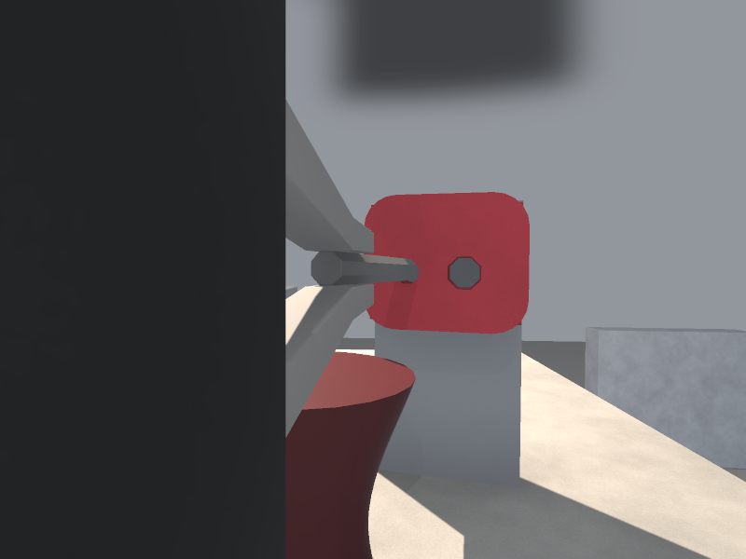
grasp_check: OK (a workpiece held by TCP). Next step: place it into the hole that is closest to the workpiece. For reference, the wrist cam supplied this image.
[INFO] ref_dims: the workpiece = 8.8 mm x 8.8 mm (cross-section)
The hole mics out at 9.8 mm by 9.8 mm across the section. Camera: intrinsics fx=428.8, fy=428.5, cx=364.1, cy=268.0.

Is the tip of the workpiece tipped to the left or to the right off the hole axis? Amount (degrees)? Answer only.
right, 7.4°
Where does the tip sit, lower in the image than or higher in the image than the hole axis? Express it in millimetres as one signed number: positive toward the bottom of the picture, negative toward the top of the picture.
-1.1
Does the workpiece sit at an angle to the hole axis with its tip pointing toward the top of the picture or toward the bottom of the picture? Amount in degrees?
down, 0.4°
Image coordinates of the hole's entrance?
(407, 272)
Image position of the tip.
(406, 269)
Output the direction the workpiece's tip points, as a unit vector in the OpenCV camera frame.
[0.36, 0.01, 0.93]
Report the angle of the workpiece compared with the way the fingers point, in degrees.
7.4°
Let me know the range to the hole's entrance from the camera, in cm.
18.5 cm
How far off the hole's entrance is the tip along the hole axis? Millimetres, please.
Hard to tell from nearly end-on: roughly 0 to 9 mm. A side view would help.
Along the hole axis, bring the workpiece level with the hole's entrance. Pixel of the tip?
(408, 269)
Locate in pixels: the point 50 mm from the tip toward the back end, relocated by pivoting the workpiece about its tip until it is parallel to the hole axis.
(384, 270)
